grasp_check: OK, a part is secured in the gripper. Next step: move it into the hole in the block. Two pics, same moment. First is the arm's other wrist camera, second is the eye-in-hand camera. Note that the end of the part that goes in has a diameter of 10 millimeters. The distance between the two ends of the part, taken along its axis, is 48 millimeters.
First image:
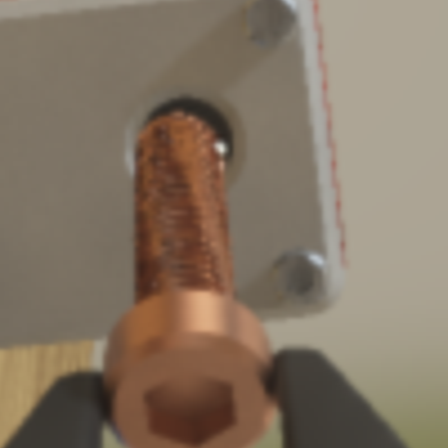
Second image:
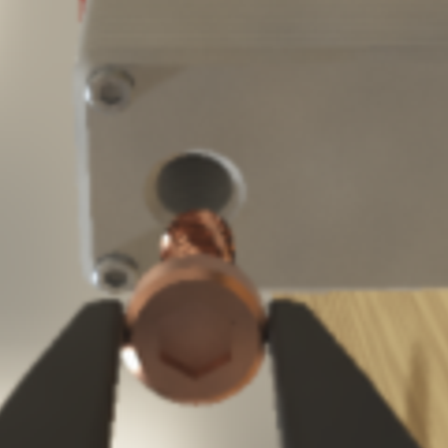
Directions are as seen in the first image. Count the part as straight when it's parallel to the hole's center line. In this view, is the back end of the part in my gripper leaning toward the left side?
No
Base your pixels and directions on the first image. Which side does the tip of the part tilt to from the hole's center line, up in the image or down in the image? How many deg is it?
up, 21°
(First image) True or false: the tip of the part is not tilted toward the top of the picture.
False
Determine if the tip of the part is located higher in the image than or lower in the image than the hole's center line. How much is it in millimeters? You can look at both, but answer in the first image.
higher, 0.7 mm
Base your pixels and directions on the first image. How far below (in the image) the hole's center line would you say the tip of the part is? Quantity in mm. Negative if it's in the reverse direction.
-0.7
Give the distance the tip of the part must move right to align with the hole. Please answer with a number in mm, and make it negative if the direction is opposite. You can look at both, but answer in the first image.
0.6
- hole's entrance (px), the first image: (185, 145)
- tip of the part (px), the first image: (177, 151)
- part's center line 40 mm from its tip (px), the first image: (187, 356)
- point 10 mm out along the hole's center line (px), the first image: (183, 155)
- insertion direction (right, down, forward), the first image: [0.02, 0.00, 1.00]
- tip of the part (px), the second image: (198, 243)
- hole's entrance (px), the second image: (194, 192)
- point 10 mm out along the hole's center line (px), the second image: (194, 230)
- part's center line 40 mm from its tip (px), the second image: (195, 319)
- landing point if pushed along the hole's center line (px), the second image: (198, 197)
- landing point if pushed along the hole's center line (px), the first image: (180, 139)
